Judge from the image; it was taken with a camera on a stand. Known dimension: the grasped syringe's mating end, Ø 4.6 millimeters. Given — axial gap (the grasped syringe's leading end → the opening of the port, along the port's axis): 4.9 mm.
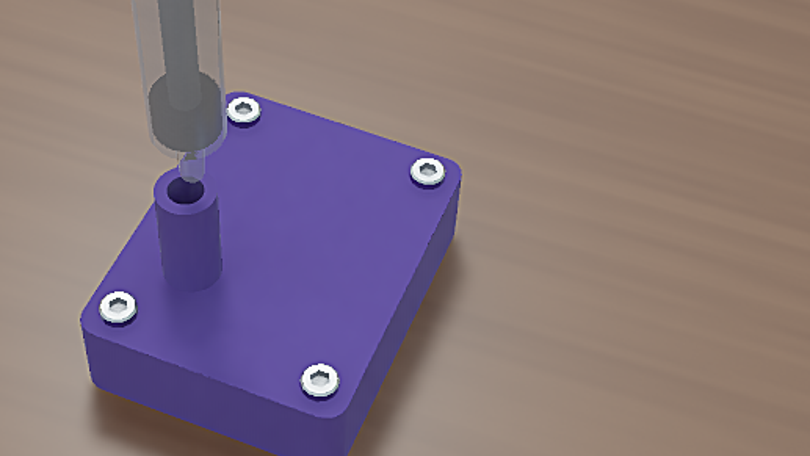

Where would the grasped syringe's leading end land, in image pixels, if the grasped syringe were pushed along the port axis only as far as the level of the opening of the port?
[193, 193]
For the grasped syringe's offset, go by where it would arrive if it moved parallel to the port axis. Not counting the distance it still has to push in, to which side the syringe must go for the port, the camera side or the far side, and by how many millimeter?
To the far side, 1 mm.
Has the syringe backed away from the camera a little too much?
No
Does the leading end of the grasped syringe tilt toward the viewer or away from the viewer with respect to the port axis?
away
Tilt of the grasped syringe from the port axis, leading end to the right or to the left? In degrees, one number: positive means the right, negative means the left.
0.5
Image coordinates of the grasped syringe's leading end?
[192, 172]
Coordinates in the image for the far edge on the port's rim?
[184, 176]
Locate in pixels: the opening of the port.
[185, 190]
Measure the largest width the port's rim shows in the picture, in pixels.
38 px
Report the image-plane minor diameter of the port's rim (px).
28 px
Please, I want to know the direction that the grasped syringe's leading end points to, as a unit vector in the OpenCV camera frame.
[-0.06, 0.52, 0.85]
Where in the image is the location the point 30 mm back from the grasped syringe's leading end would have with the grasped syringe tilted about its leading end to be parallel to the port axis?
[180, 28]
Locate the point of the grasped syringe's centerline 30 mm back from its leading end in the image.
[180, 47]
